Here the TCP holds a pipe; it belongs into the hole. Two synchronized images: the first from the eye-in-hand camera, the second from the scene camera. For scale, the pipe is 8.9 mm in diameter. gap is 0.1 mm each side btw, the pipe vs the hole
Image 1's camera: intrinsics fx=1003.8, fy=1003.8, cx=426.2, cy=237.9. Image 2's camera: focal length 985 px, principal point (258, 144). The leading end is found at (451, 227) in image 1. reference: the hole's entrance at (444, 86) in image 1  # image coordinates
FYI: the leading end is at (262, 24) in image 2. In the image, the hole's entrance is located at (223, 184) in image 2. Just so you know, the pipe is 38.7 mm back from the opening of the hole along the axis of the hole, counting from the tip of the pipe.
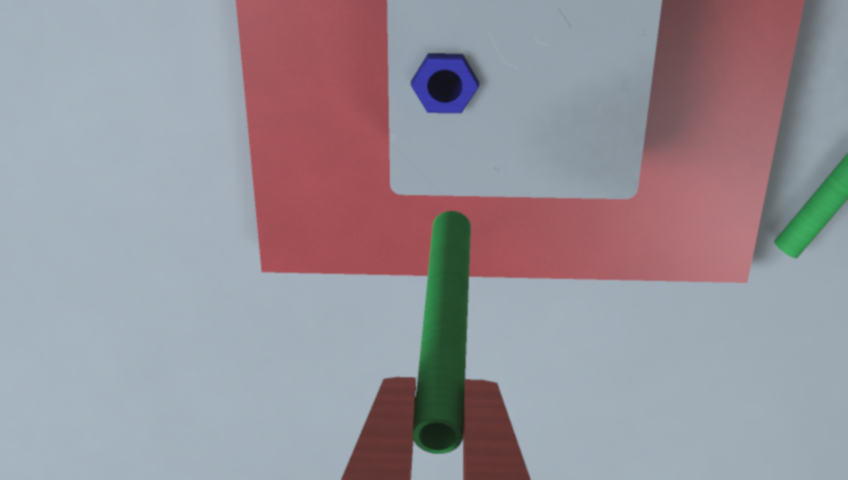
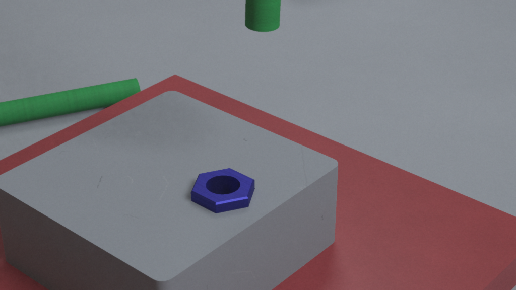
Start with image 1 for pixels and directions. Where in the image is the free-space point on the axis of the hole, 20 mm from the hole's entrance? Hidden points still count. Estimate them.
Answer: (443, 118)

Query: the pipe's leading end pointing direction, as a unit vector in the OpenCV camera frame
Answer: [0.06, -0.54, 0.84]

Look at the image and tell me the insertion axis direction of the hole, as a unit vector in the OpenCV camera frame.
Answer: [0.03, -0.51, 0.86]

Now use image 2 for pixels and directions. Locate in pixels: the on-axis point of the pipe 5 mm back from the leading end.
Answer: (262, 6)

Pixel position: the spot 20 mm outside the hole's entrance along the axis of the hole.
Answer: (221, 118)

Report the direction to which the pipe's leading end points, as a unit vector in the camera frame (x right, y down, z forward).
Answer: [-0.03, 0.86, 0.51]

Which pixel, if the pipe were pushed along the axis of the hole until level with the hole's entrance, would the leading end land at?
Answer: (262, 152)

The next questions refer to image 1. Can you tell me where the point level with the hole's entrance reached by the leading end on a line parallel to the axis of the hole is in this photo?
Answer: (453, 153)

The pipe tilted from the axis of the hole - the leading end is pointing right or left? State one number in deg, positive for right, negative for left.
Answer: 1

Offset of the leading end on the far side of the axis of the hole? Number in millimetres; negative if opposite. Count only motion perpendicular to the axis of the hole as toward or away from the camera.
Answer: 18.8

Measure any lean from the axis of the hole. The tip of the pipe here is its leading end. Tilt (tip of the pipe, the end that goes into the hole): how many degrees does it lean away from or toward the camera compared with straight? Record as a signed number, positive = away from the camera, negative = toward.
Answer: -2°

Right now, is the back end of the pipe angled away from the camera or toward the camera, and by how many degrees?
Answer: Away from the camera, 2 degrees
